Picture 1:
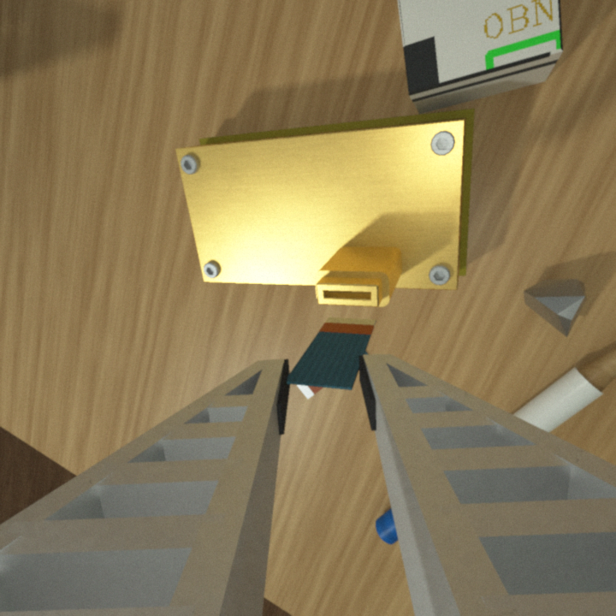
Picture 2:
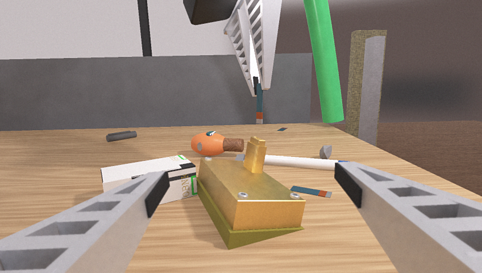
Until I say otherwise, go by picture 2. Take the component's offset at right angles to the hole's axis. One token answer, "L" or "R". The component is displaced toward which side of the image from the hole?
L
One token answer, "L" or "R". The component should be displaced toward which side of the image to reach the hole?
R
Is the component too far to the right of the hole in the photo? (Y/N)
N
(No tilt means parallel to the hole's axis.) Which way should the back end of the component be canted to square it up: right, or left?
It should be canted right.
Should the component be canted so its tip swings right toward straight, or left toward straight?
Left
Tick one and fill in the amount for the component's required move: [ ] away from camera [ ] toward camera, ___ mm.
Toward camera, 4.6 mm
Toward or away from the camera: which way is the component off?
Away from the camera
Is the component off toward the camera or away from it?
away
